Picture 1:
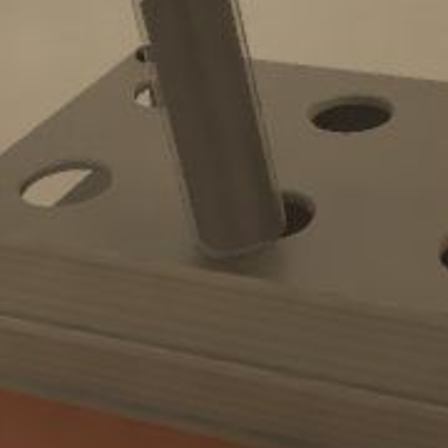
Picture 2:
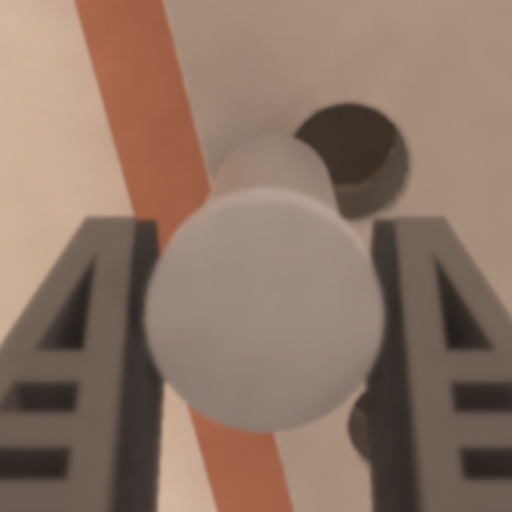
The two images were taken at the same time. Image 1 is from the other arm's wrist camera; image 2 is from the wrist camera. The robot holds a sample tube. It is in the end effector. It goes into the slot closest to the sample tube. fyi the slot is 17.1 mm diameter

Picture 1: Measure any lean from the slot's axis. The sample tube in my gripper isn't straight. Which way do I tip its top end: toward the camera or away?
Toward the camera.
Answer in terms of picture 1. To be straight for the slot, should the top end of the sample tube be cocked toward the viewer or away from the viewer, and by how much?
Toward the viewer, 5°
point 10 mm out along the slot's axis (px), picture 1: (260, 164)
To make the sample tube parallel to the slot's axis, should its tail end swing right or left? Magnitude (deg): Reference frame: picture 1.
right, 6 degrees
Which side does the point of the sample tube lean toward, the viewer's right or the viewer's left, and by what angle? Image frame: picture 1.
The viewer's right, 6°
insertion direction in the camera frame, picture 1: [0.04, 0.87, 0.48]
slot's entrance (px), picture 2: (347, 165)
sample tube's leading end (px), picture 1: (241, 236)
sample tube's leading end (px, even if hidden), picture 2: (272, 191)
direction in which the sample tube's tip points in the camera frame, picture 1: [0.16, 0.89, 0.42]
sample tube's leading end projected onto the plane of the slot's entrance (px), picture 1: (242, 246)
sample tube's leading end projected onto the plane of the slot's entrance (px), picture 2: (272, 188)
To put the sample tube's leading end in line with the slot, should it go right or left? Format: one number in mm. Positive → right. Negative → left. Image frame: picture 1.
4.6
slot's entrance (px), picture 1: (265, 213)
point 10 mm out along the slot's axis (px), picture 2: (351, 183)
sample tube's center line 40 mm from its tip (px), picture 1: (188, 14)
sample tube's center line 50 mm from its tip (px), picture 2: (268, 256)
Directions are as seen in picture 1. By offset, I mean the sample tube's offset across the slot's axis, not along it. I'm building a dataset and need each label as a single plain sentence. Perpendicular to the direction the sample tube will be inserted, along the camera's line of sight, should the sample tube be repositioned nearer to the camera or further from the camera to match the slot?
It should be repositioned further from the camera.
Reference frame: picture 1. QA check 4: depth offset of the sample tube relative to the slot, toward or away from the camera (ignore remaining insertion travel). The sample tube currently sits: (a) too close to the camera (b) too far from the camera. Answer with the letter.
a
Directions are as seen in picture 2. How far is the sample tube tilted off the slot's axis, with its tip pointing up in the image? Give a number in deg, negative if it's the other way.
-8
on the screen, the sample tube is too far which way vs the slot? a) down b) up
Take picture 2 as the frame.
a
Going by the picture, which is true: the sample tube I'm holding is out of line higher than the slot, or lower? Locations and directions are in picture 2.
lower
